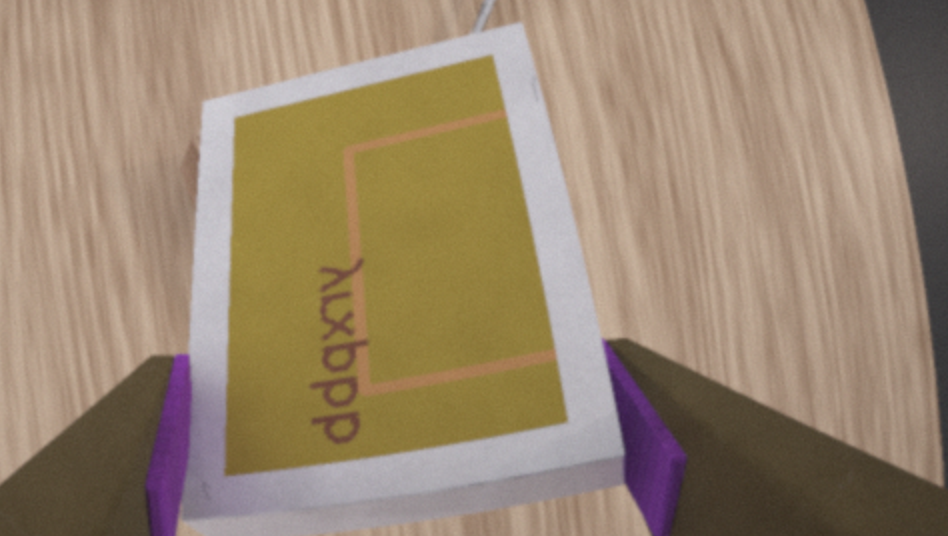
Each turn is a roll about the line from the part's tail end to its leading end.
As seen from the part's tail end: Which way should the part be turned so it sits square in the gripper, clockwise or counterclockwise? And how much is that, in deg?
Clockwise, 18°
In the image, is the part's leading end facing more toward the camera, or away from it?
Away
